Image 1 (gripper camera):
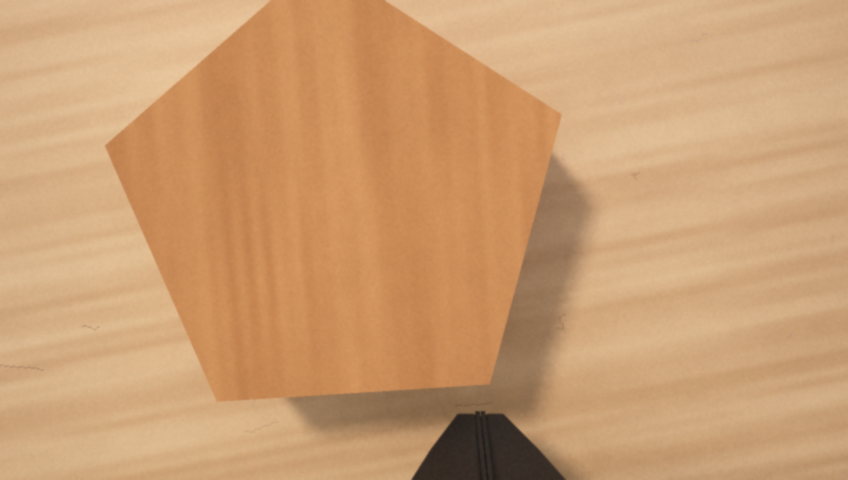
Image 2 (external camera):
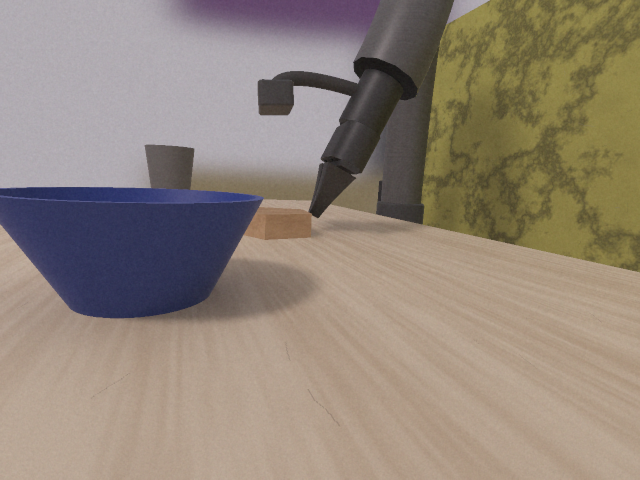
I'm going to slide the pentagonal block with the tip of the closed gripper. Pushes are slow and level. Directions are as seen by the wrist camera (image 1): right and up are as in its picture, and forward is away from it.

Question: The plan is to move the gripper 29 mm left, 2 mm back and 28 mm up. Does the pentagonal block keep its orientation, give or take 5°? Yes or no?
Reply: No
